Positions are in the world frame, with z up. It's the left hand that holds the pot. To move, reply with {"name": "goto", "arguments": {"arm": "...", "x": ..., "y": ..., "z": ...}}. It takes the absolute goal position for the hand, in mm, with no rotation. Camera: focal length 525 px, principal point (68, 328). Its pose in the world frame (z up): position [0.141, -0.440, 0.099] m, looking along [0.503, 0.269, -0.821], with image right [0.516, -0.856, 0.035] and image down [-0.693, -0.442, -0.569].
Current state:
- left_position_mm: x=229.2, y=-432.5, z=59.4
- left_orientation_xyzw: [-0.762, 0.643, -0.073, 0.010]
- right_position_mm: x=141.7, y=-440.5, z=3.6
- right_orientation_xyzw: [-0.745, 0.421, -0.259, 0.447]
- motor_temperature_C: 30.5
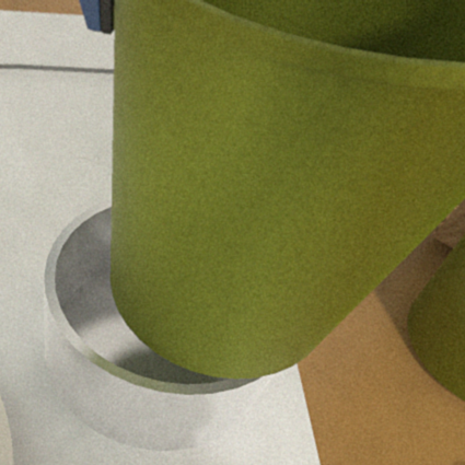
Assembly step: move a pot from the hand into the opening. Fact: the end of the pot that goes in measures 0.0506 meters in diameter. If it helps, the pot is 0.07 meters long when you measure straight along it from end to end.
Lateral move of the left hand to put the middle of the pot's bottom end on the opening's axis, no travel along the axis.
{"name": "goto", "arguments": {"arm": "left", "x": 228.4, "y": -422.2, "z": 59.4}}

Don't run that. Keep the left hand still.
{"name": "goto", "arguments": {"arm": "left", "x": 229.2, "y": -432.5, "z": 59.4}}
